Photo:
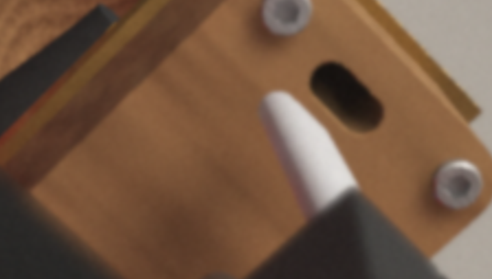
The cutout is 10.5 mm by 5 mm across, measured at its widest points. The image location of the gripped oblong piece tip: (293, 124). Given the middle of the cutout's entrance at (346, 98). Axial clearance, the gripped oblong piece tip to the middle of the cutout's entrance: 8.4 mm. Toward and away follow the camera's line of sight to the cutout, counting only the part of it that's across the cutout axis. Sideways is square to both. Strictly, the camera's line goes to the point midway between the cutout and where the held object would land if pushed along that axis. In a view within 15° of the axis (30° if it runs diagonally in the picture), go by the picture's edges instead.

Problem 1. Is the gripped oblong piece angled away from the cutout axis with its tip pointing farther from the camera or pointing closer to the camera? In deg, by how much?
Closer, 6°
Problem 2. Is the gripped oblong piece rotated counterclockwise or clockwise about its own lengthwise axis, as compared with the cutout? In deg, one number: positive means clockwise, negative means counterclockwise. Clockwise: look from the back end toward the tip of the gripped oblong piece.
0
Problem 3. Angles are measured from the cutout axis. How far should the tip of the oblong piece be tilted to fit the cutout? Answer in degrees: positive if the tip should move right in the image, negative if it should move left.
+3°
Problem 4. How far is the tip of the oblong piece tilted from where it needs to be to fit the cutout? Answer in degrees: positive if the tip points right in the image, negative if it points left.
-3°
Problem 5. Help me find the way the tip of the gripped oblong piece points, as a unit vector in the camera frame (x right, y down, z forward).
[-0.11, -0.40, 0.91]
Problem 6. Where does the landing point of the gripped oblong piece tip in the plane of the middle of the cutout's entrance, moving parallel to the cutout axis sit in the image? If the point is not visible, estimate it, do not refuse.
(285, 104)
